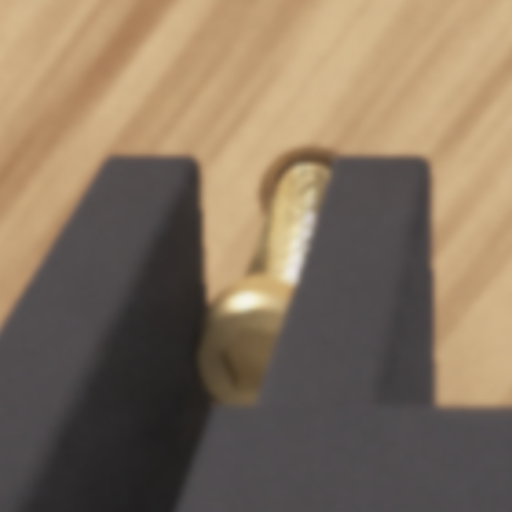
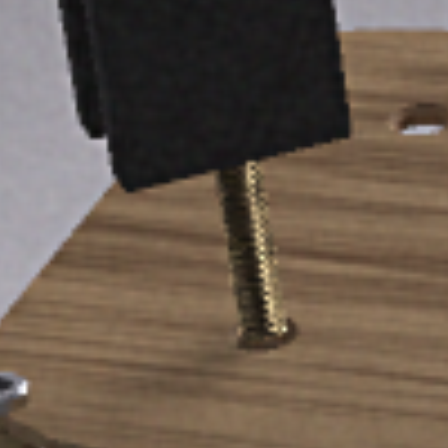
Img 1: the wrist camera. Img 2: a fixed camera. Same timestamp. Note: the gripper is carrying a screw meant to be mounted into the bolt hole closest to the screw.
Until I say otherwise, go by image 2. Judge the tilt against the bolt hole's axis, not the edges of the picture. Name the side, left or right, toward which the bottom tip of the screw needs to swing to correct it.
left

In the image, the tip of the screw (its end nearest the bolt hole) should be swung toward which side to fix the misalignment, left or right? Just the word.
left

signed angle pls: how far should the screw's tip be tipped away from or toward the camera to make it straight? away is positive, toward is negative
+2°
